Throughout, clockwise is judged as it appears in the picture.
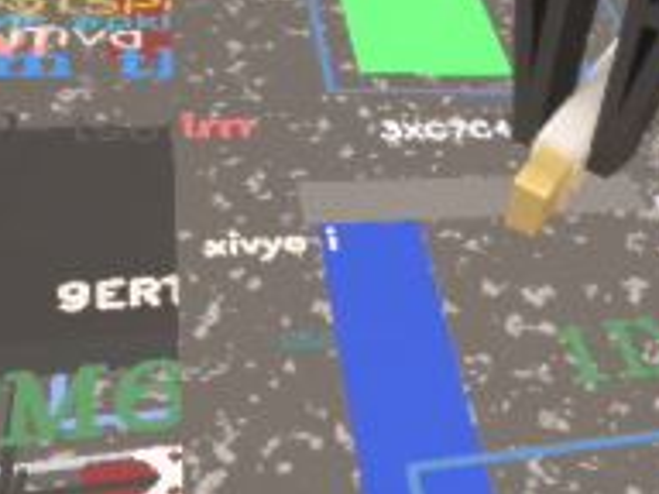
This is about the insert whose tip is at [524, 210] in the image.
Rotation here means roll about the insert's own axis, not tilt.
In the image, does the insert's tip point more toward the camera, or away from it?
toward
